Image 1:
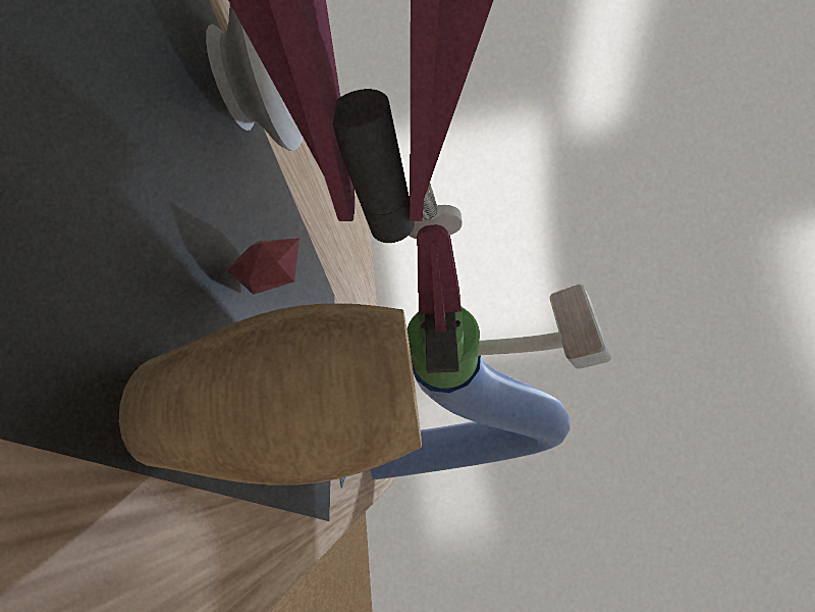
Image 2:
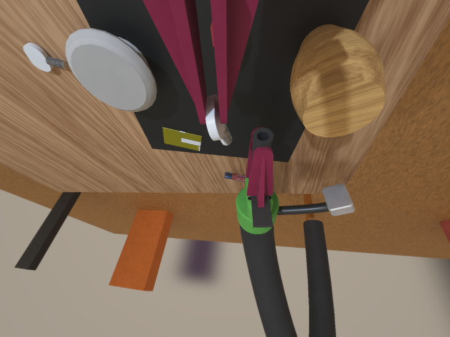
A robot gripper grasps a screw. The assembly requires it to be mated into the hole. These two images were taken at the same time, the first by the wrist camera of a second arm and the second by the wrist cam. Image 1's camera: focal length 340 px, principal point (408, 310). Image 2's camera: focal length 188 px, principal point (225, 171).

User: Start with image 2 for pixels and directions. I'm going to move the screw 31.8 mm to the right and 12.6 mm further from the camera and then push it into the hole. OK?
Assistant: Not yet. Tilt the screw's rear end 10 deg to the right and 6 deg further from the camera, pivoting on its leading end. Then make that move, and guide it straight in.
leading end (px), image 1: (421, 187)
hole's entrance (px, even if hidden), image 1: (392, 225)
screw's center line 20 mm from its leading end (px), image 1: (429, 211)
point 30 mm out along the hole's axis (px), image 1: (405, 268)
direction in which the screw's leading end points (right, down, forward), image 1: [-0.25, -0.31, -0.92]
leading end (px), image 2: (226, 140)
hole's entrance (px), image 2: (263, 135)
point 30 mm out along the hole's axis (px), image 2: (266, 111)
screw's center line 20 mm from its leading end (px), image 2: (220, 126)
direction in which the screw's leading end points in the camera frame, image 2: [0.27, 0.37, 0.89]
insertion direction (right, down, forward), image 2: [0.10, 0.46, 0.88]
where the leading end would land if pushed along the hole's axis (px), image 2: (228, 147)
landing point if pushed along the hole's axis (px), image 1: (418, 168)
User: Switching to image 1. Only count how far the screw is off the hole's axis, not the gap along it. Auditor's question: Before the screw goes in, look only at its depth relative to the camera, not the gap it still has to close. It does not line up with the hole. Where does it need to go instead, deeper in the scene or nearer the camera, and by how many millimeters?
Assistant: Nearer the camera, 30.2 mm
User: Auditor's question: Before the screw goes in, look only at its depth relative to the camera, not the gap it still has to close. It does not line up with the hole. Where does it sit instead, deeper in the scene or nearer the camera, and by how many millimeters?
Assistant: Deeper in the scene, 30.2 mm
